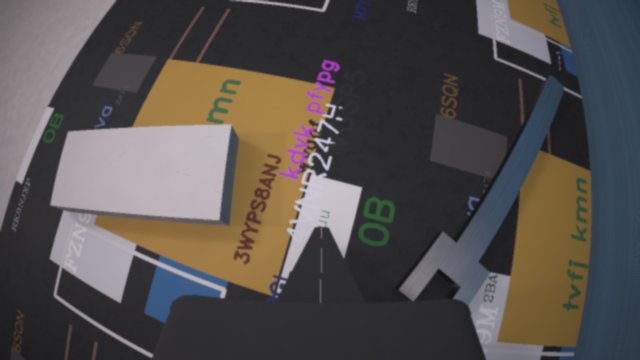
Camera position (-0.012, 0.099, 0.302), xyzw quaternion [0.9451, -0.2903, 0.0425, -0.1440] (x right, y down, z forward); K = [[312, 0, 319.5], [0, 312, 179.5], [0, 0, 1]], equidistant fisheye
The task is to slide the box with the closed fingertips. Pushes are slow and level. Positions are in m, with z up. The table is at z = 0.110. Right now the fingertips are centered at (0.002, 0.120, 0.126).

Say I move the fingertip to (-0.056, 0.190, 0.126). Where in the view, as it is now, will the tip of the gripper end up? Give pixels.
(182, 186)

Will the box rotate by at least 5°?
No.

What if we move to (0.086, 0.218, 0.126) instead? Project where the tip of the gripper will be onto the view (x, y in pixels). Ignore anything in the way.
(340, 51)
